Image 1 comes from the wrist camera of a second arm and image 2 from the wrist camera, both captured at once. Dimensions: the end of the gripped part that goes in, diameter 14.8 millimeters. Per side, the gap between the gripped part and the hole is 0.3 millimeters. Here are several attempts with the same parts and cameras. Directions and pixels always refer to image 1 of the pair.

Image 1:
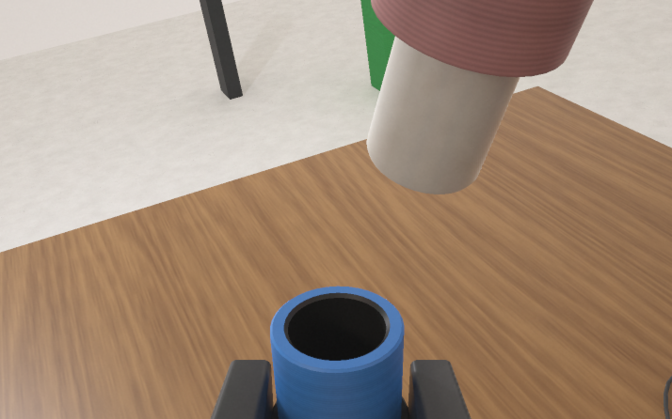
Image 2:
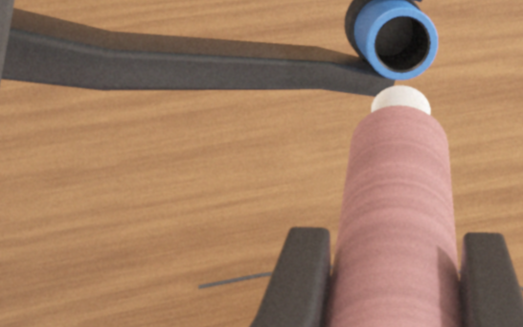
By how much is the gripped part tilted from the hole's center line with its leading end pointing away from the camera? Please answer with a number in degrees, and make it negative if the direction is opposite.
9.6
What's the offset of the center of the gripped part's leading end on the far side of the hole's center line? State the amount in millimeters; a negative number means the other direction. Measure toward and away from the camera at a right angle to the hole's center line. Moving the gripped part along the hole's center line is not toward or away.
-3.7
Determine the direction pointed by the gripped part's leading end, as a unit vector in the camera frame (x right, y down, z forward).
[-0.20, 0.67, 0.71]

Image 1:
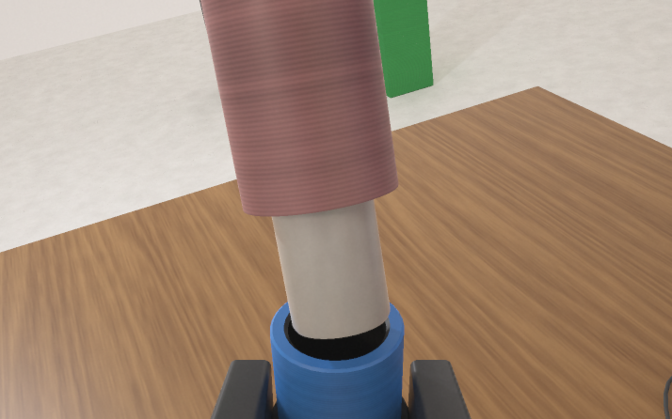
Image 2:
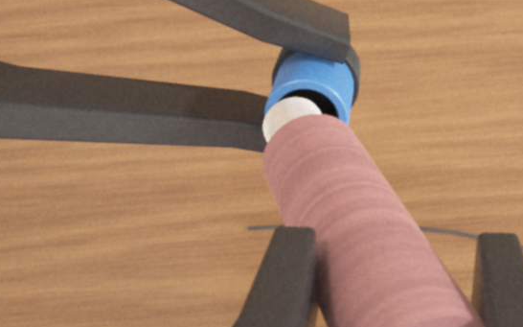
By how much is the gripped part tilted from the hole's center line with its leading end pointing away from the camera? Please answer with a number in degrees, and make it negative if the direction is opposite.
-19.5
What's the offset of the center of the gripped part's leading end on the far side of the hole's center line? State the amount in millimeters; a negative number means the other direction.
-2.9
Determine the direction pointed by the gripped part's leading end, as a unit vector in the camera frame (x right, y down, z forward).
[0.16, 0.94, 0.29]
